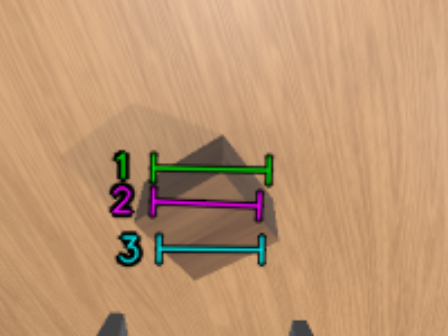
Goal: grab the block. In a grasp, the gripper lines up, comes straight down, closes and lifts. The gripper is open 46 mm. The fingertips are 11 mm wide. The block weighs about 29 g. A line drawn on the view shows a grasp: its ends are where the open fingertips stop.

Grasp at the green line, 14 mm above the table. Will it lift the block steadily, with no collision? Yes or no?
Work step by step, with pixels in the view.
Open fingertips: [153, 168] and [269, 170]
Way in: clear.
The fingers overlap it by 14 mm from their tips.
They meet a corner or a slope.
That's too steep for friction to hold.
Answer: No
